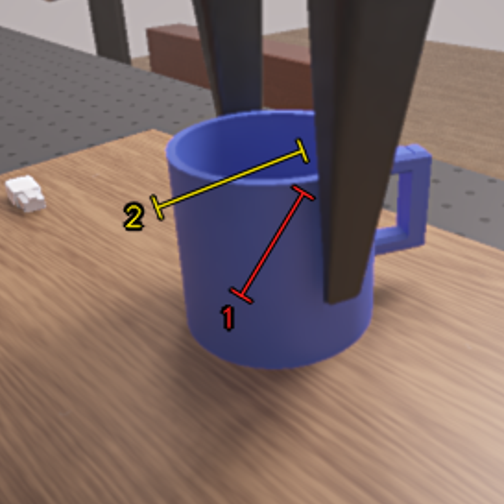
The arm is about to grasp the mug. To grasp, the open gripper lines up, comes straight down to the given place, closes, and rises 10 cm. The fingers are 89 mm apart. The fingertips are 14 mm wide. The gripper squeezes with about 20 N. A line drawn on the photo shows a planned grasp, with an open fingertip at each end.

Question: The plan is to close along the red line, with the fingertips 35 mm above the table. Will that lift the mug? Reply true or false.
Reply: true
